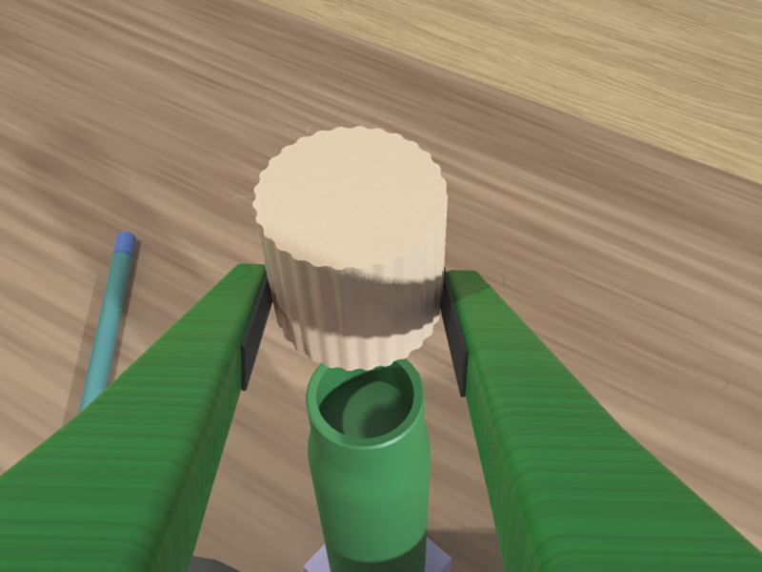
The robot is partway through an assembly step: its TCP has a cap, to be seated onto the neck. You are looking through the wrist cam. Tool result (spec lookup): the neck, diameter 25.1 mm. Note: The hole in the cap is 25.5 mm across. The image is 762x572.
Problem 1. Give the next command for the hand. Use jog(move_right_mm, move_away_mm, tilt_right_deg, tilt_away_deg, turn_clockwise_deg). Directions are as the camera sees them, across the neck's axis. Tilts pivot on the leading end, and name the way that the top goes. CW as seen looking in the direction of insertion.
jog(0.0, -0.1, 0, 0, 0)

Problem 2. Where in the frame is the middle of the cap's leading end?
(358, 299)

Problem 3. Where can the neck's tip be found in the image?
(365, 394)

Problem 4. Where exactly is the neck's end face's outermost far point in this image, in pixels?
(361, 346)

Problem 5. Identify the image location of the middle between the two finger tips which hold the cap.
(357, 282)

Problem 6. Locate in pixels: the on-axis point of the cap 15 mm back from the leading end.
(354, 245)

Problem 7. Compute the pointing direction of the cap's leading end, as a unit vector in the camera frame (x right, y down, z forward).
[0.03, 0.61, 0.79]

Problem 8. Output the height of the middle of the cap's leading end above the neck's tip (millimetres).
33.8

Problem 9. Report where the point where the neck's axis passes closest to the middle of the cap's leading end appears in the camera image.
(358, 299)

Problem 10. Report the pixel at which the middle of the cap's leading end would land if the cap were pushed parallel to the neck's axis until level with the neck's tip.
(365, 393)

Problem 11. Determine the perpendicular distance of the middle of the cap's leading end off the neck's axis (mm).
0.1
